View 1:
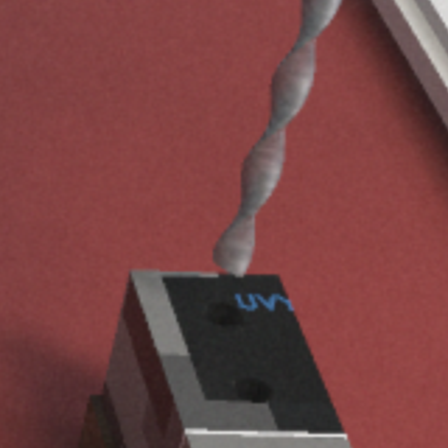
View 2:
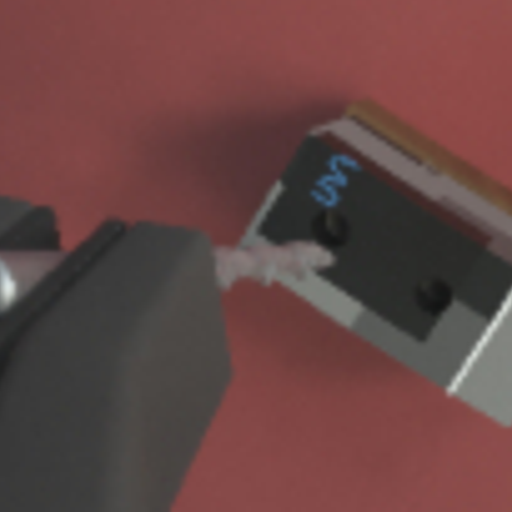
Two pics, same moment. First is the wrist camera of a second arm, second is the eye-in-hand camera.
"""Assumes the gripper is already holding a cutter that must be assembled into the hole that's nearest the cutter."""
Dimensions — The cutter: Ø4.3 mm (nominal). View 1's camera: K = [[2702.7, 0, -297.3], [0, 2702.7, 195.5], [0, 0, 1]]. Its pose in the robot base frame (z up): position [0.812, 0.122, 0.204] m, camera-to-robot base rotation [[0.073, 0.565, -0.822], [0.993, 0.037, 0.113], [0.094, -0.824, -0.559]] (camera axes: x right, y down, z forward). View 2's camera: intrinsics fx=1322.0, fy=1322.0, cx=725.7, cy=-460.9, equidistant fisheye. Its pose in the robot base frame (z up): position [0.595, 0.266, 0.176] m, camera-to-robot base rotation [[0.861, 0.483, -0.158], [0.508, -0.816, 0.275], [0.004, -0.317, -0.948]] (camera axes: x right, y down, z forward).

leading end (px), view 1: [227, 267]
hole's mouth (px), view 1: [223, 314]
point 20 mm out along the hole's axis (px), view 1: [260, 167]
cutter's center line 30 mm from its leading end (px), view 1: [311, 24]
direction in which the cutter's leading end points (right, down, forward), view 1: [-0.21, 0.87, 0.45]
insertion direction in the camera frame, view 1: [-0.09, 0.82, 0.56]
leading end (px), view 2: [315, 259]
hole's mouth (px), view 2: [330, 229]
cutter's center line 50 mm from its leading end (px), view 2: [102, 278]
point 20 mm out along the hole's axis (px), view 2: [274, 264]
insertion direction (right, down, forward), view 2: [0.00, 0.32, 0.95]
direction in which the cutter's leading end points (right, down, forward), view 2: [0.03, 0.47, 0.88]
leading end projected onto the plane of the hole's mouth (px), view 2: [335, 246]
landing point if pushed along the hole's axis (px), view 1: [214, 321]
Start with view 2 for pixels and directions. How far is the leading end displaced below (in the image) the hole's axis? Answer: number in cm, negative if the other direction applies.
0.20
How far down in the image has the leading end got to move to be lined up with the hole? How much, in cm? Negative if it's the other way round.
-0.20
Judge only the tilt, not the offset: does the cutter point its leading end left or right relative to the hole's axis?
right
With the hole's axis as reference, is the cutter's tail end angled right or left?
left
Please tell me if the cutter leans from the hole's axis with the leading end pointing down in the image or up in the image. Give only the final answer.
down
